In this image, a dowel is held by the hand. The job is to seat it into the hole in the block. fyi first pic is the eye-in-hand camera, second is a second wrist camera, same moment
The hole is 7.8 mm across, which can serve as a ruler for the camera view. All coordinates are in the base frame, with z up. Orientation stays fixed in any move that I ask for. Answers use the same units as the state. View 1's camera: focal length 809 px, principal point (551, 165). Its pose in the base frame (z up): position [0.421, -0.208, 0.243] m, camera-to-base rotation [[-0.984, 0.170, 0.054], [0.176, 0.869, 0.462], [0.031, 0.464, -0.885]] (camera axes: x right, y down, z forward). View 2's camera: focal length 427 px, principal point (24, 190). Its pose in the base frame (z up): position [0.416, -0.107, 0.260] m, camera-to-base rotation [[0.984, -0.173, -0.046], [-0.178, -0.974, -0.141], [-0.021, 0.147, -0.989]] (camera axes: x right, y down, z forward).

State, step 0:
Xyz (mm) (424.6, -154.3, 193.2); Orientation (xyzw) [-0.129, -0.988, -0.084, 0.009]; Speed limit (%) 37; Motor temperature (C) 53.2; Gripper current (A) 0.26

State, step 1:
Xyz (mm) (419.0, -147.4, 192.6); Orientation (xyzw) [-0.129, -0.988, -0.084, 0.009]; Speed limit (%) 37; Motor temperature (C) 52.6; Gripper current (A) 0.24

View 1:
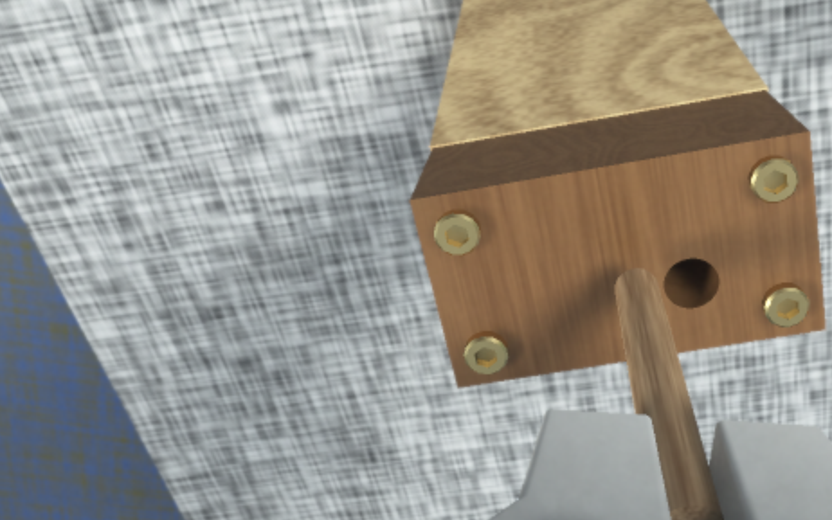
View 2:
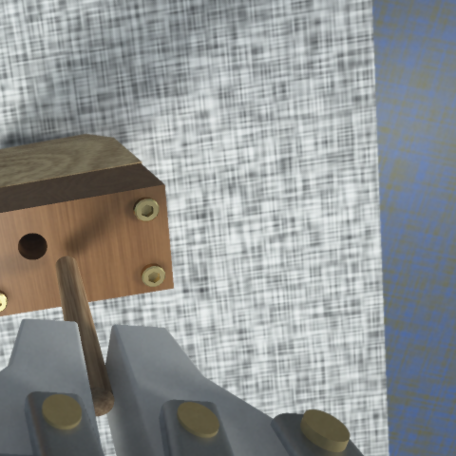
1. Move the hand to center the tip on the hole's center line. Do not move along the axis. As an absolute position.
(411.2, -143.4, 193.2)
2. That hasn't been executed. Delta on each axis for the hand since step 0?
(-5.6, 6.9, -0.6)
